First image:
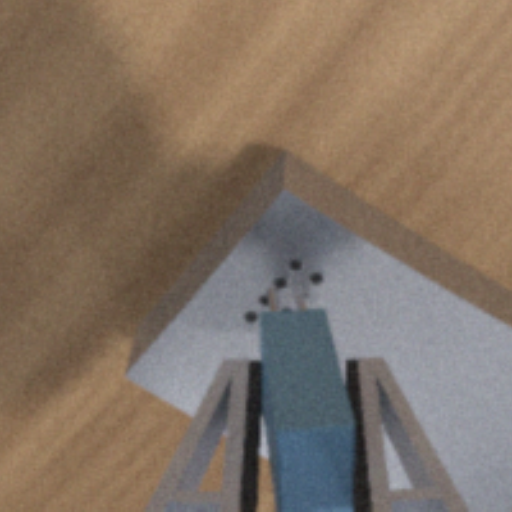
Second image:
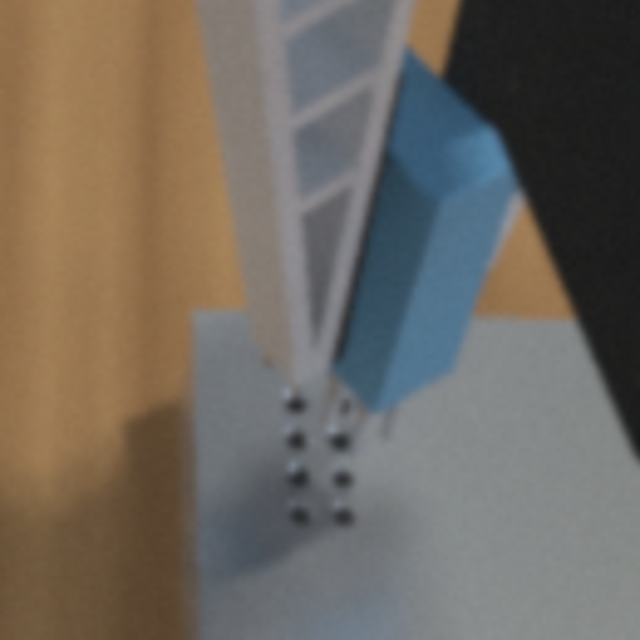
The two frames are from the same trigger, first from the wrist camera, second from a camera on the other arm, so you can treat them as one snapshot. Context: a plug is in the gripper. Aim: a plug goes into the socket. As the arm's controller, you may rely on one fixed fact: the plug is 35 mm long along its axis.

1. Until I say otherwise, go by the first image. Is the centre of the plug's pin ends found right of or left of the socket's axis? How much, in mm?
Right, 0.4 mm

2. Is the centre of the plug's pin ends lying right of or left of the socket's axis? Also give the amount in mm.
Right, 0.4 mm

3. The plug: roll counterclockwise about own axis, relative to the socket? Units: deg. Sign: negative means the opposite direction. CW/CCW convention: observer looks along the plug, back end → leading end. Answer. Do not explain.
37

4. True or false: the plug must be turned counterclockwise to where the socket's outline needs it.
False

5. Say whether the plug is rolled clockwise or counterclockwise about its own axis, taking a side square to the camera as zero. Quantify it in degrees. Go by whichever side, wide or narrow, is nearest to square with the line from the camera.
Clockwise, 8°

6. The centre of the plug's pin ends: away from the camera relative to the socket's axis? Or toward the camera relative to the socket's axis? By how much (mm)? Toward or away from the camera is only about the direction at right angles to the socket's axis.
Toward, 0.7 mm

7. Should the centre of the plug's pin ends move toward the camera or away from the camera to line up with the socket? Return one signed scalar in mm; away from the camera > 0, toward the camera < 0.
0.7

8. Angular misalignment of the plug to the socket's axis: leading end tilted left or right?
Left

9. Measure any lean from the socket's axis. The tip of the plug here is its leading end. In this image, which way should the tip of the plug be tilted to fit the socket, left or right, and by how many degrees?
Right, 5 degrees

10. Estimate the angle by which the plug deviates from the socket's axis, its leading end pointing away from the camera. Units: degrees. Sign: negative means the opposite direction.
1
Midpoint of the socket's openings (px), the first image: (283, 298)
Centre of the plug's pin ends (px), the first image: (286, 323)
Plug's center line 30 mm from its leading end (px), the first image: (311, 456)
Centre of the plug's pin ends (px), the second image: (330, 398)
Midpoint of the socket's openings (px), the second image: (320, 457)
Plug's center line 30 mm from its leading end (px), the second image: (401, 157)
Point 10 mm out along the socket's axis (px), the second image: (334, 393)
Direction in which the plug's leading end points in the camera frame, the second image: [-0.05, 0.59, 0.81]
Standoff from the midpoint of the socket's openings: 7.9 mm
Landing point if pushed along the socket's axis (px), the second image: (319, 449)
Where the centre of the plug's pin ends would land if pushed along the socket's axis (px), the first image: (286, 294)

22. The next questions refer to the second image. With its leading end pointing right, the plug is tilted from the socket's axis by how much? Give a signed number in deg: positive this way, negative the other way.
-3

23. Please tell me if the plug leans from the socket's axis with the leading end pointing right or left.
Left
